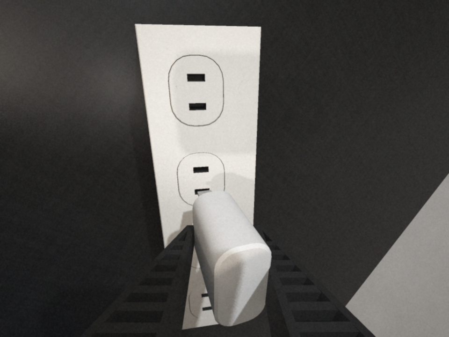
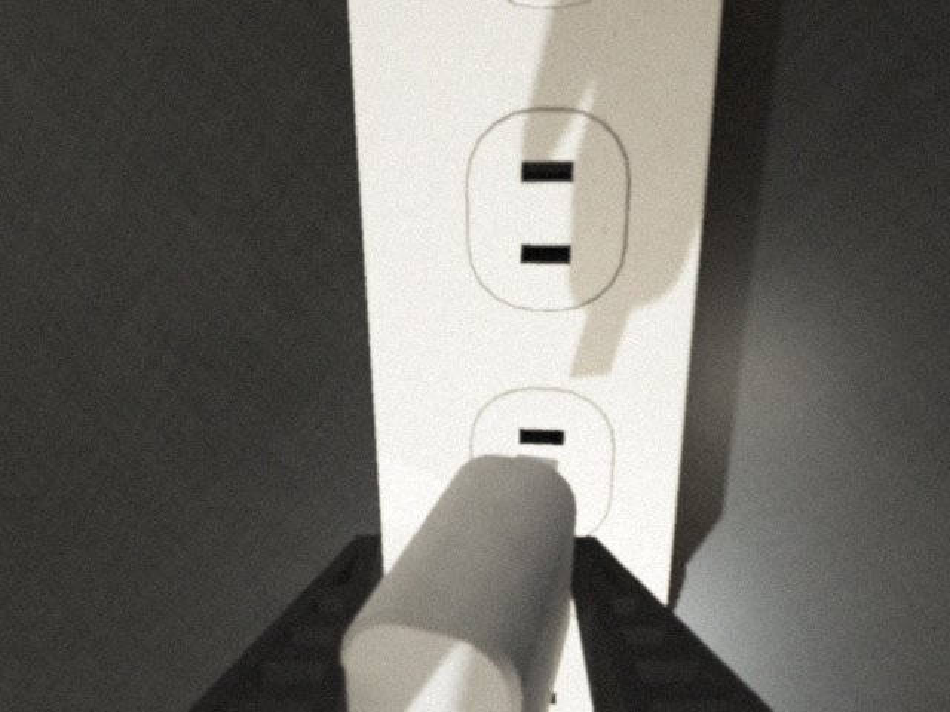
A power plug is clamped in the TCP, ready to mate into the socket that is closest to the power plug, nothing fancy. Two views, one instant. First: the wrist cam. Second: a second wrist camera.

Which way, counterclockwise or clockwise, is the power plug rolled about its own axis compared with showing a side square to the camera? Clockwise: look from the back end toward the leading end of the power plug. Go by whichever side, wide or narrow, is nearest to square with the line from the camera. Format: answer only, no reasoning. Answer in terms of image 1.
clockwise
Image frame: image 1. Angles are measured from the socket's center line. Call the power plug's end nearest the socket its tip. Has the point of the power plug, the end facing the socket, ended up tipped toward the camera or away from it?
Toward the camera
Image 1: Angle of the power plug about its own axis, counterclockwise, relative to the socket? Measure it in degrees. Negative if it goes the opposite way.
-1
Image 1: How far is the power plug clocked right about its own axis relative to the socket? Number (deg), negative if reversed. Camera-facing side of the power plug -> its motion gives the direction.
1
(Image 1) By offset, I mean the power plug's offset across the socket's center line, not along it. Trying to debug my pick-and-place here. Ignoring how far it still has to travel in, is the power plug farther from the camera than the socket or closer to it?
Farther
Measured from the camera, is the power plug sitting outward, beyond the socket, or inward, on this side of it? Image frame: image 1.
Outward
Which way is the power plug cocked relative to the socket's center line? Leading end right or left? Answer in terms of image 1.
left
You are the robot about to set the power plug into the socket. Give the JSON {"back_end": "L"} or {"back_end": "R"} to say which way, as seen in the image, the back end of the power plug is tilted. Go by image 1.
{"back_end": "R"}
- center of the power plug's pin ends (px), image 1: (204, 203)
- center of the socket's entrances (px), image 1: (201, 180)
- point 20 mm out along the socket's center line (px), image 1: (203, 198)
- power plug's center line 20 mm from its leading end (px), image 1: (215, 229)
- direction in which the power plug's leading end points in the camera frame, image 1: [-0.31, -0.35, 0.88]
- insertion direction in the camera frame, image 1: [-0.14, -0.35, 0.93]
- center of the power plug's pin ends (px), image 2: (536, 497)
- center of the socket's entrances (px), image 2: (541, 469)
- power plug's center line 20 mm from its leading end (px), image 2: (504, 573)
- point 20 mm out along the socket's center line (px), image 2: (536, 533)
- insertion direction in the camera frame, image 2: [0.12, -0.33, 0.94]
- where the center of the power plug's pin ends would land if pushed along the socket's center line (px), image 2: (540, 446)
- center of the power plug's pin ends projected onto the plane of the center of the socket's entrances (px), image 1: (202, 188)
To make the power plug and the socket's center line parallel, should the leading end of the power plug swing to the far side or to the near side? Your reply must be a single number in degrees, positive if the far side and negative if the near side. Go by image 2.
-1
